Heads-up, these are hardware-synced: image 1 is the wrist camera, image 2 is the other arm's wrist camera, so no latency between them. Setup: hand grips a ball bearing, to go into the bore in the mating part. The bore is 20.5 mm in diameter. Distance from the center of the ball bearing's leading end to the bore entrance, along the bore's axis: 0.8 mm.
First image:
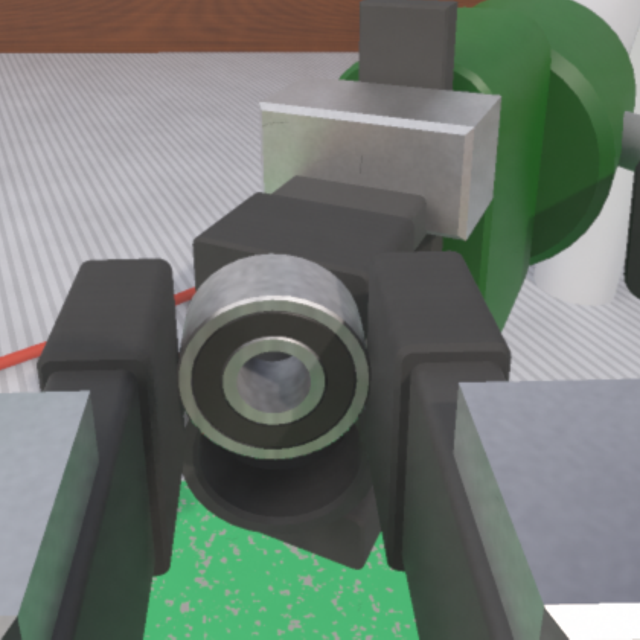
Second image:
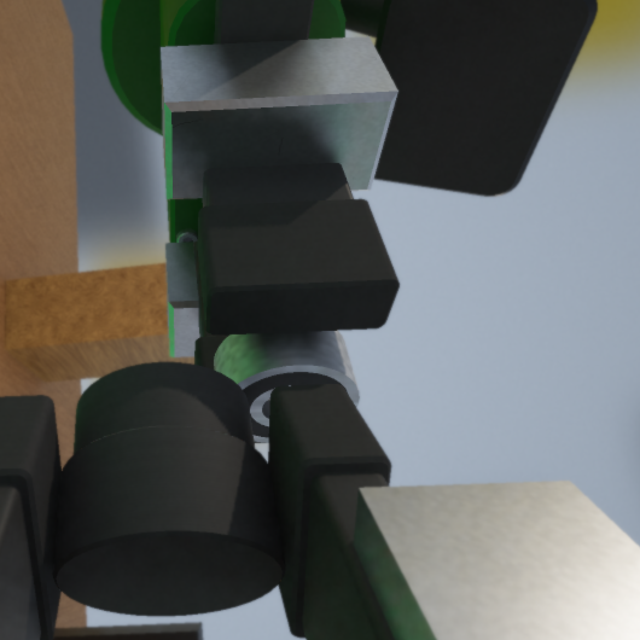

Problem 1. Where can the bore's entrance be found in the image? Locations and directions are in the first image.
(280, 457)
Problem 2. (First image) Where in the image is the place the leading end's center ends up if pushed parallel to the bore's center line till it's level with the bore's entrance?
(272, 329)
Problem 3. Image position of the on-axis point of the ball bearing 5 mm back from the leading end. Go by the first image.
(273, 358)
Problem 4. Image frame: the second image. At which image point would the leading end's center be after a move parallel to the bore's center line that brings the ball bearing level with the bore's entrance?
(289, 412)
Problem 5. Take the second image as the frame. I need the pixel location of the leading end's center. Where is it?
(288, 407)
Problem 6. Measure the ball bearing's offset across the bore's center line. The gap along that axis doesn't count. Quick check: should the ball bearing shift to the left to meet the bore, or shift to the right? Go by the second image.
It should shift to the left.
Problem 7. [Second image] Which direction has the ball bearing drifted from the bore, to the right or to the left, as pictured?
It has drifted to the right.
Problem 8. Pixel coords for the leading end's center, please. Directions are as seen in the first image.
(272, 333)
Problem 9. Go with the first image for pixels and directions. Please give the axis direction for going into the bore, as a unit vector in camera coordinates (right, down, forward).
[0.00, -0.37, 0.93]
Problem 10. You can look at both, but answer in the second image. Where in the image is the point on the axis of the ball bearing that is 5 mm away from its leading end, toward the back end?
(283, 379)
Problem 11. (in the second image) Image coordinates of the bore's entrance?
(162, 414)
